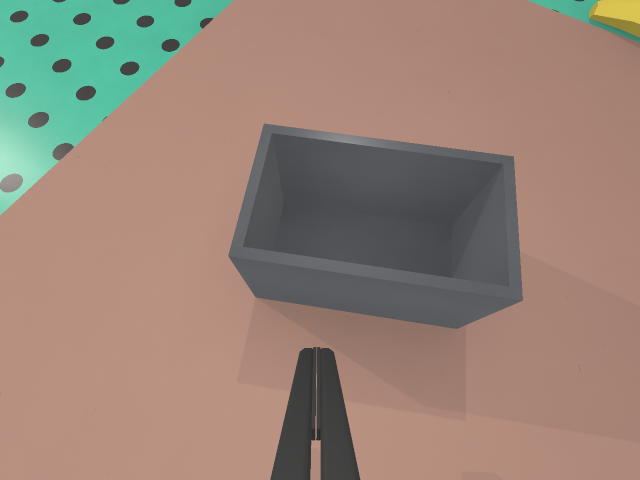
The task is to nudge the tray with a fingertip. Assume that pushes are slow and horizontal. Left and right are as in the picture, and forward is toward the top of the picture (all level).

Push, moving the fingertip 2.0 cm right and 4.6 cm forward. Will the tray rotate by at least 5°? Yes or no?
No

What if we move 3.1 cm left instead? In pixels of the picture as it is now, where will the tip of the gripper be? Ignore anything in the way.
(220, 352)

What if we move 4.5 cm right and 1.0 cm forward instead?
(454, 322)
